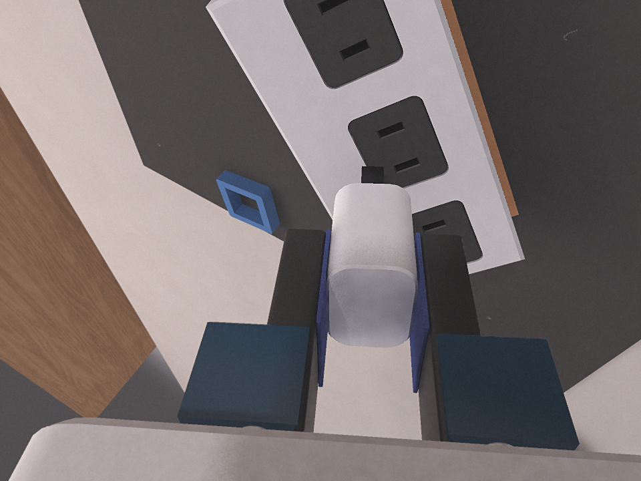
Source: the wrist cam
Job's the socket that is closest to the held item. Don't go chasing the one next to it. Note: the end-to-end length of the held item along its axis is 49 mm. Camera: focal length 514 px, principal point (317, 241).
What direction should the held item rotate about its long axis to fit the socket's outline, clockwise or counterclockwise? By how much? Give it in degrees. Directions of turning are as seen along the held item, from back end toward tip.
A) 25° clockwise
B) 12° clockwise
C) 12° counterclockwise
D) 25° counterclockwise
D
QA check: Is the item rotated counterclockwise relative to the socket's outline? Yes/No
No
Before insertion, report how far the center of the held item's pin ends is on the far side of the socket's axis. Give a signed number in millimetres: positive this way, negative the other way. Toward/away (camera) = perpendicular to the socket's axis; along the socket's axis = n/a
9.5
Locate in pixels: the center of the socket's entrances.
(399, 148)
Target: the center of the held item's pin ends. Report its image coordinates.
(371, 186)
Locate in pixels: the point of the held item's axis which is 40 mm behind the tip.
(370, 281)
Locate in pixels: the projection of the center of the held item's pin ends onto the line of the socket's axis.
(399, 157)
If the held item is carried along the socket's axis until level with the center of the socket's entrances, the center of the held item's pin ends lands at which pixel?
(371, 177)
